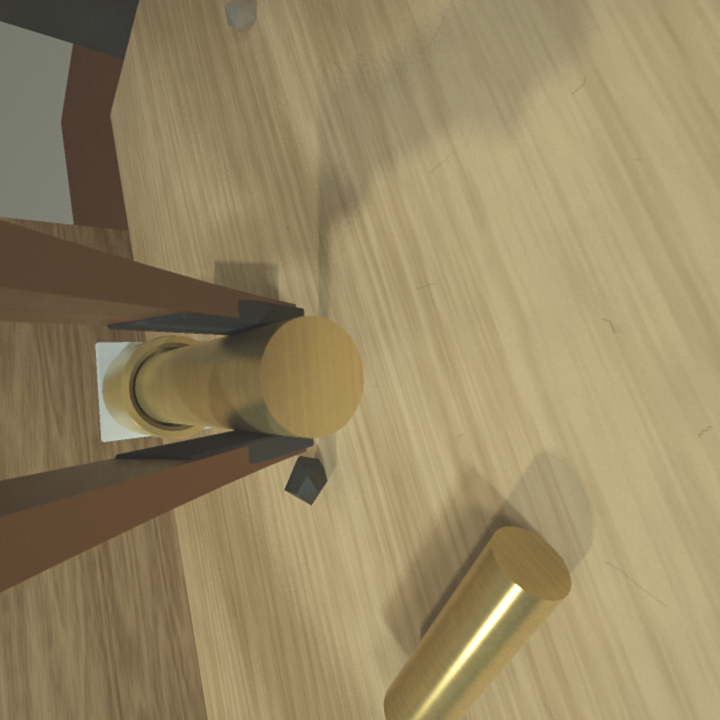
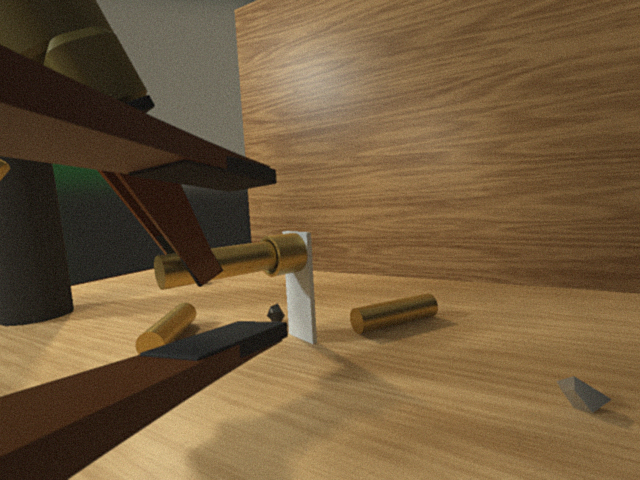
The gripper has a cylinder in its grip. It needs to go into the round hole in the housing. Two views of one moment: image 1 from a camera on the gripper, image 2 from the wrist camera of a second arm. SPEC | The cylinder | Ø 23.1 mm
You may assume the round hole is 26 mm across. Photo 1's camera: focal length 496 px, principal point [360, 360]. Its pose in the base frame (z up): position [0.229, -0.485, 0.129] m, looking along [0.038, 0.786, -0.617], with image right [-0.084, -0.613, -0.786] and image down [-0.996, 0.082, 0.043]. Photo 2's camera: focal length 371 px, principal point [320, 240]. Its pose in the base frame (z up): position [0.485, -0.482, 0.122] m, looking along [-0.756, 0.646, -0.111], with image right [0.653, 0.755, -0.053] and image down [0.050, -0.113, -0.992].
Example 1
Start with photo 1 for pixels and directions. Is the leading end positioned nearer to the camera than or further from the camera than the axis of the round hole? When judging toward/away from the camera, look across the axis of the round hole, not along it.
nearer
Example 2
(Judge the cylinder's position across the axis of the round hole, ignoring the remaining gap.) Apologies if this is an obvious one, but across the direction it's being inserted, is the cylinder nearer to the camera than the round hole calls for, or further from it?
nearer
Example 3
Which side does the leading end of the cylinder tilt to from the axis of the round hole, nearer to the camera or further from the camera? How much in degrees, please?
0°
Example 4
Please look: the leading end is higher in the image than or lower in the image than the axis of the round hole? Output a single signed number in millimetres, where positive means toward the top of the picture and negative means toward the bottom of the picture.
0.0
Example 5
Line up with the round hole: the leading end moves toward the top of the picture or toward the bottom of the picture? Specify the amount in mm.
0.0 mm
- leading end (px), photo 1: [173, 386]
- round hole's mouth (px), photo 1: [176, 386]
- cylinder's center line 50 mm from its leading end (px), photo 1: [238, 382]
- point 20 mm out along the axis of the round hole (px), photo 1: [198, 384]
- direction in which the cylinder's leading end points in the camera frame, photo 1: [-0.61, 0.07, 0.79]
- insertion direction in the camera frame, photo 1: [-0.61, 0.07, 0.79]
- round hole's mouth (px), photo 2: [268, 256]
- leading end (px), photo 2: [268, 255]
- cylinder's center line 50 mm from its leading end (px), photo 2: [209, 264]
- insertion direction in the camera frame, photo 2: [0.76, -0.11, 0.63]
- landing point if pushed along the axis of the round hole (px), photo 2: [268, 255]
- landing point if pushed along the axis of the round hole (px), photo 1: [173, 386]
